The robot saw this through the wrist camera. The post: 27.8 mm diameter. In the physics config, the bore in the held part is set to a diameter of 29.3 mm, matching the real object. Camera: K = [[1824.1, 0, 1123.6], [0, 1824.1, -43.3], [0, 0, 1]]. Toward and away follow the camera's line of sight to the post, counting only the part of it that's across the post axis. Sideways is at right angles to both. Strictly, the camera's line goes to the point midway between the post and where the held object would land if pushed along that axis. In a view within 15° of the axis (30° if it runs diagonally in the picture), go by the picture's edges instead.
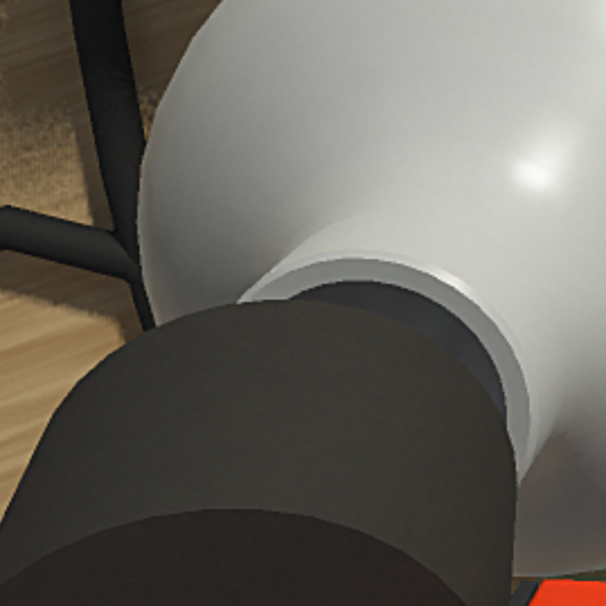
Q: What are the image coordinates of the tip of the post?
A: x=370, y=407
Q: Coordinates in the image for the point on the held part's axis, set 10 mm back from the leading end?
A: x=259, y=582
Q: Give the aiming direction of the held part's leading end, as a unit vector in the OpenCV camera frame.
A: [-0.27, -0.33, 0.91]
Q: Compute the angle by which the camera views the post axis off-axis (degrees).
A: 34
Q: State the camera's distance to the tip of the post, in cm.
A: 16.9 cm
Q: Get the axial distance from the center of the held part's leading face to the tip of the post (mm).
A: 18.0
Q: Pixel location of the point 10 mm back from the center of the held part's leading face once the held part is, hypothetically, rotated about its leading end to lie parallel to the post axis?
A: x=216, y=570
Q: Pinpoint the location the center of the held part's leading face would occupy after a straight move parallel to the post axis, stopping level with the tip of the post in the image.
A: x=377, y=384
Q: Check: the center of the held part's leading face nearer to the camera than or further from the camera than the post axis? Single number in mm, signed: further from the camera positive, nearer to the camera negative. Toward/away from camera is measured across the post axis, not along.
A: -2.1
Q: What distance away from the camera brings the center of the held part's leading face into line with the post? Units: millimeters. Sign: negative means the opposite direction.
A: 2.1
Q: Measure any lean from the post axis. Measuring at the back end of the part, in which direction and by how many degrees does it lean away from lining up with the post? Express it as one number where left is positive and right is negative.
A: -16°
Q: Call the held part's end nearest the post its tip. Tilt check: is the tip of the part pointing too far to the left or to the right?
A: left
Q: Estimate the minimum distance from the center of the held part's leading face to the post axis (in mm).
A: 2.2
